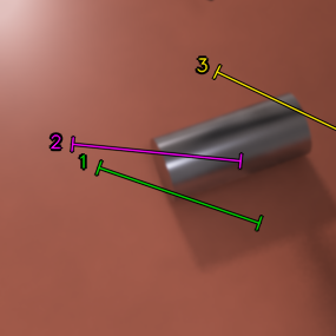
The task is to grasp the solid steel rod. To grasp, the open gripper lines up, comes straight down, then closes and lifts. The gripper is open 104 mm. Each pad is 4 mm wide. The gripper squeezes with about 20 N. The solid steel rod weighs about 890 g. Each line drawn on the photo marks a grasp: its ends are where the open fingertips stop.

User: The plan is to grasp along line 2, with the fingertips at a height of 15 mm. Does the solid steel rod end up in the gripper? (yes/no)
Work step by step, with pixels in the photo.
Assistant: Open fingertips: [72, 144] and [240, 161]
Way in: a finger hits the solid steel rod at [241, 136].
Answer: no
